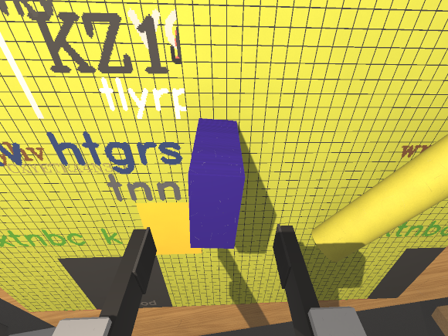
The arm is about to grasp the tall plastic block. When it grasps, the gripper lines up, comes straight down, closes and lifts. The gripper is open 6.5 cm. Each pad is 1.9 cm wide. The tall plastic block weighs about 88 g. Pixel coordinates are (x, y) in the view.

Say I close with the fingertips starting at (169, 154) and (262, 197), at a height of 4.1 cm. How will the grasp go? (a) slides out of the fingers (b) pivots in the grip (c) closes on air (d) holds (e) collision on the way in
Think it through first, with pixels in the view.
Way in: clear.
The fingers overlap it by 2.7 cm from their tips.
Width at the pads: 3.6 cm
Once gripped, the pads press on it head-on.
Weight: about 88 g
Center of mass: (215, 179), 0.8 cm horizontally from the middle of where it's gripped
The pads can hold that.
Answer: d
